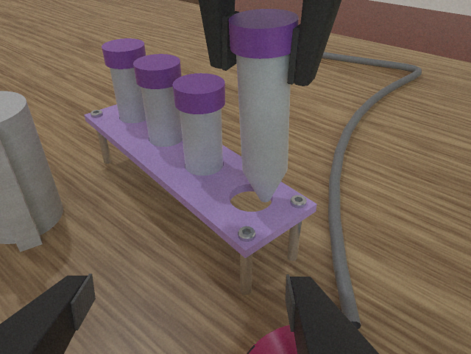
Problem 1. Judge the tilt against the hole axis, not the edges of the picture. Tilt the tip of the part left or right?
Left
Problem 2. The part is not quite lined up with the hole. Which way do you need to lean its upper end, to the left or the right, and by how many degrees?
To the right, 3°
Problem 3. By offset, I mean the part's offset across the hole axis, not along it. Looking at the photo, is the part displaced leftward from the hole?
No
